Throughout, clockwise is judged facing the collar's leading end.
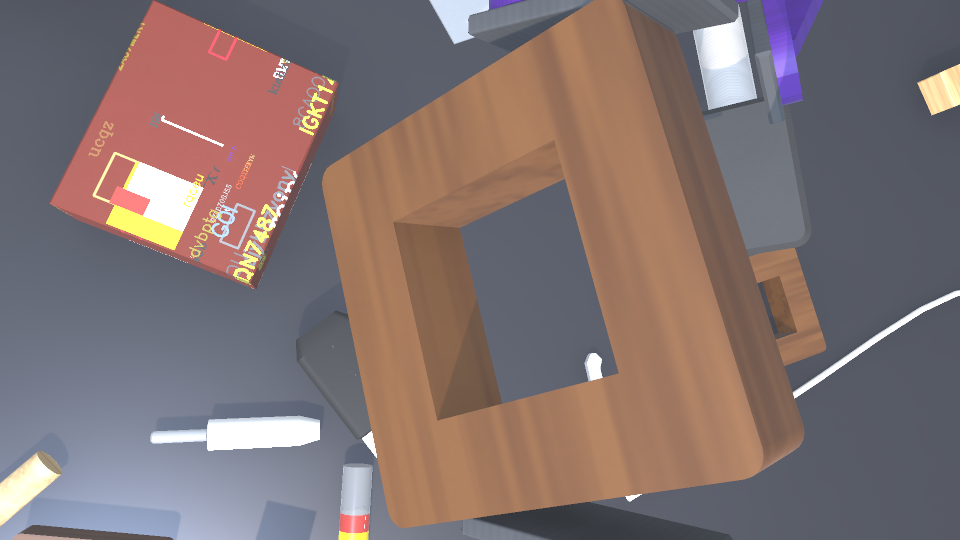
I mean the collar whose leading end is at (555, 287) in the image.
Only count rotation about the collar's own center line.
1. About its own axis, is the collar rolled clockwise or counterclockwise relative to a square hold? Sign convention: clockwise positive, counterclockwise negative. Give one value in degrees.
18.2
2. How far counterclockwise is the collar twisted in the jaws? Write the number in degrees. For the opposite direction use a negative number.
-18.2
